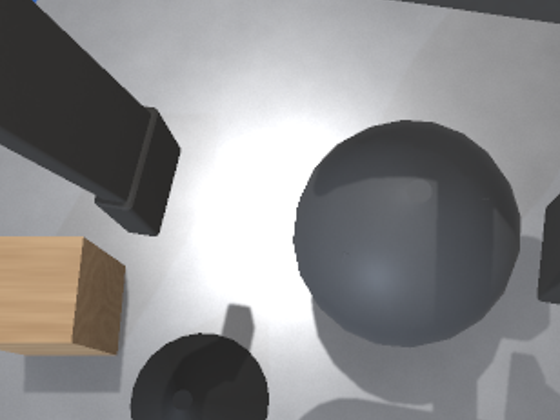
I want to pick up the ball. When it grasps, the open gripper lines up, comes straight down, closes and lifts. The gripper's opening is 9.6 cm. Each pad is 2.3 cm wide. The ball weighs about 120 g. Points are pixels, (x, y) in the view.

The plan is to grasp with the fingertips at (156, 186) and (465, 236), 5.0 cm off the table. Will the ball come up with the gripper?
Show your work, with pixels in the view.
Way in: a finger hits the ball at (482, 215).
Answer: No.
